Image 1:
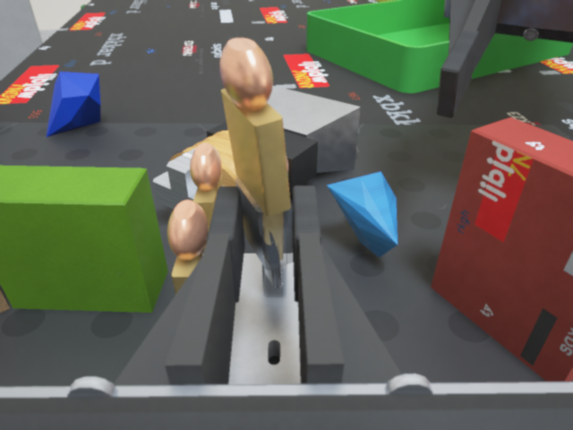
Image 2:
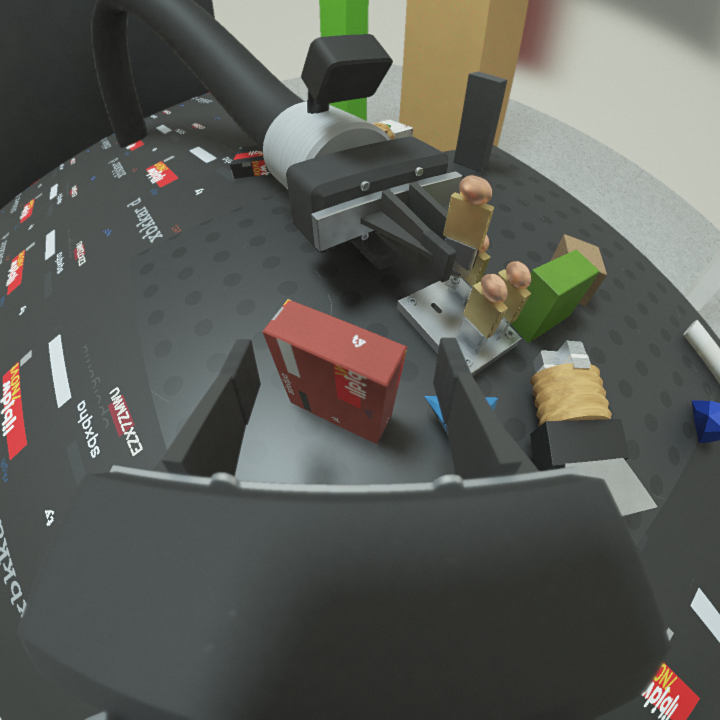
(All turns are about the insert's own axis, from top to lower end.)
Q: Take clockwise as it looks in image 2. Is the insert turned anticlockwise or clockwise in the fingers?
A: anticlockwise
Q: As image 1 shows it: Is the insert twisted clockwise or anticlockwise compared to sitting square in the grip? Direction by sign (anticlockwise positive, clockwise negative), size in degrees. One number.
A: 25.3
